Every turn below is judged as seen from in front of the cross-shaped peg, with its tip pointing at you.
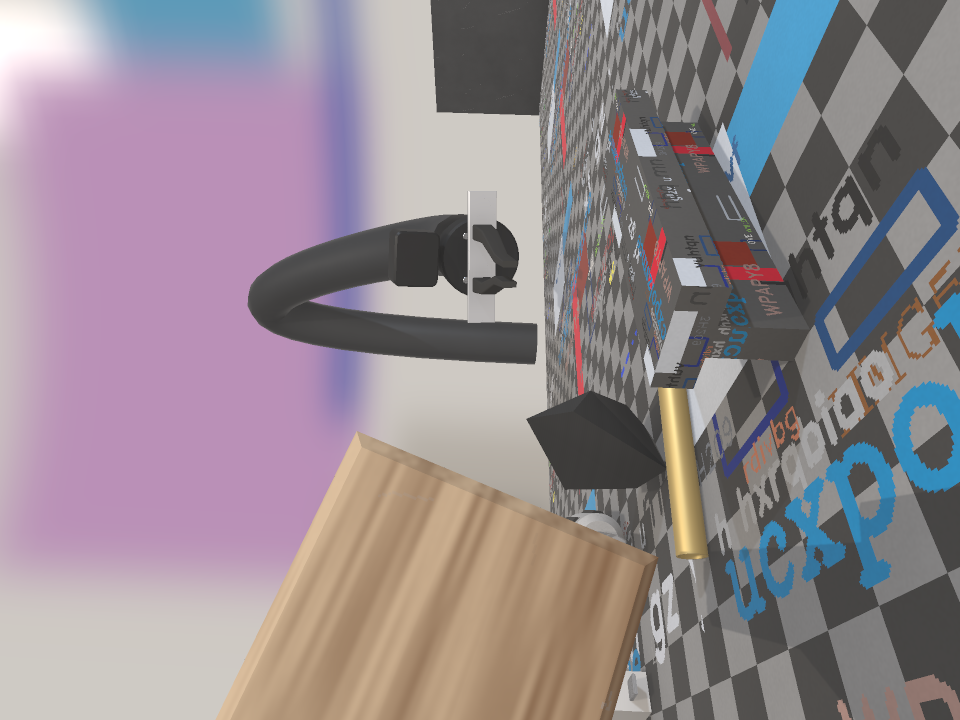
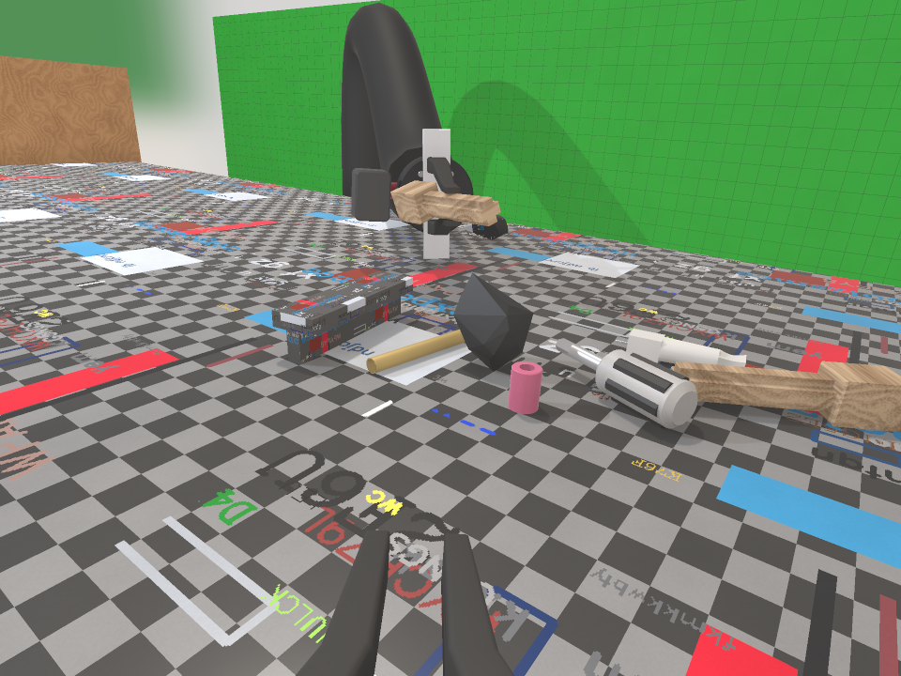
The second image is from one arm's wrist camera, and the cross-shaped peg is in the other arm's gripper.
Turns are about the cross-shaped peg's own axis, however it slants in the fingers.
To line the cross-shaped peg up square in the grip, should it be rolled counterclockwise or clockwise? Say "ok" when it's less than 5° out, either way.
clockwise
